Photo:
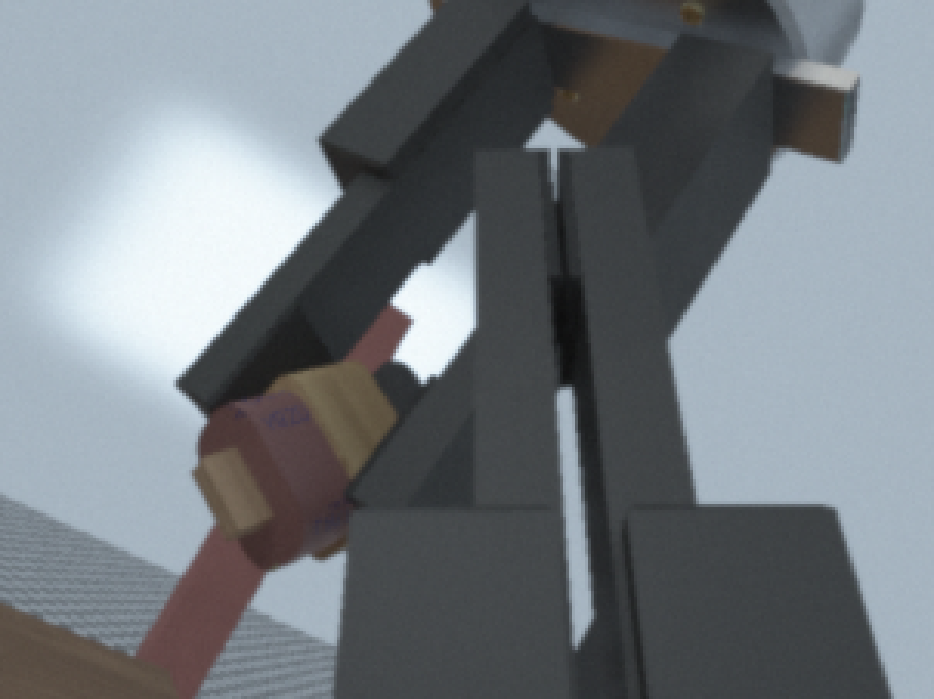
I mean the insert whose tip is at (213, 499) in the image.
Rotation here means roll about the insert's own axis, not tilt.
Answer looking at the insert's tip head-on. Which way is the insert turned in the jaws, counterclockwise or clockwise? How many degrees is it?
Clockwise, 32°
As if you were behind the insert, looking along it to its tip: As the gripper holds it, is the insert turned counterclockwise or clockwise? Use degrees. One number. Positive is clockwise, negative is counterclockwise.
-32
